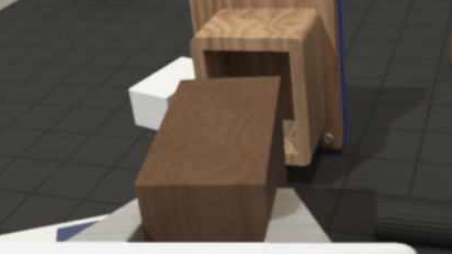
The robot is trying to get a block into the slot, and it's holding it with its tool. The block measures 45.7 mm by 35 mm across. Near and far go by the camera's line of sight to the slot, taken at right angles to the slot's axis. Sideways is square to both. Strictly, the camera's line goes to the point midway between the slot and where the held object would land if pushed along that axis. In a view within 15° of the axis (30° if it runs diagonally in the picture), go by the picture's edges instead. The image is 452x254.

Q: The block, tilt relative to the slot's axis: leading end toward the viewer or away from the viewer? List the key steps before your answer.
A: Leading end at (235, 134)
50 mm back along its center line: (216, 218)
If it were straight, that would be at (185, 216)
The difference has a component of 12.6 px toward the viewer
At about 2.49 px/mm, that's 12.6 / 2.49 = 5.1 mm
Its rear end leans asin(5.1 / 50) = 6° that way, so its leading end points away from the viewer
Answer: away

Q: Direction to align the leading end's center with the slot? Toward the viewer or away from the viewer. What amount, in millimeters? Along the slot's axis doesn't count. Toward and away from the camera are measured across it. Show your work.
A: Leading end at (235, 134), slot at (251, 103)
Gap along the axis ≈ 34.7 mm
Pushed straight in, it lands at (261, 92)
Its miss has a component of 14.6 px toward the viewer
Scale that way ≈ 2.1 px/mm
Offset = 14.6 / 2.1 = 7.0 mm
Answer: away, 7.0 mm

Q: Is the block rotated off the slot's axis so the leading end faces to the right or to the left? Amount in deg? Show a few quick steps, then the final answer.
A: Leading end at (235, 134)
50 mm back along its center line: (216, 218)
If it were straight, that would be at (185, 216)
The difference has a component of 26.3 px to the right
At about 3.34 px/mm, that's 26.3 / 3.34 = 7.9 mm
Its rear end leans asin(7.9 / 50) = 9° that way, so its leading end points to the left
Answer: left, 9 deg

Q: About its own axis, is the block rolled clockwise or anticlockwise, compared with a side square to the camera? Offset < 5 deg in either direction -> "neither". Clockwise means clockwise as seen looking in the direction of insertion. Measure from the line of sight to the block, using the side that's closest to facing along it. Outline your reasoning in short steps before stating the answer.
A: Across its leading end, its midline runs from (188, 135) to (283, 133)
Square to the camera, that would run from (188, 123) to (282, 145)
So it's rolled about 16° anticlockwise
Answer: anticlockwise

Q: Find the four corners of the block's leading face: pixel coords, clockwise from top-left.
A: (180, 78), (280, 75), (287, 187), (195, 187)

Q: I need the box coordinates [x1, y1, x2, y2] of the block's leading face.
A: [180, 75, 287, 187]

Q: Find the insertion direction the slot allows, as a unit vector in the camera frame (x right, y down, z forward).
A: [0.30, -0.46, 0.83]

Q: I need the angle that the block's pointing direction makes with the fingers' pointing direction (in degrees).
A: 0 deg

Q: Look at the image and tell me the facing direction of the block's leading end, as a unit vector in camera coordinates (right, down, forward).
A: [0.11, -0.46, 0.88]

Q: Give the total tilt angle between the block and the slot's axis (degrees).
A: 11 deg
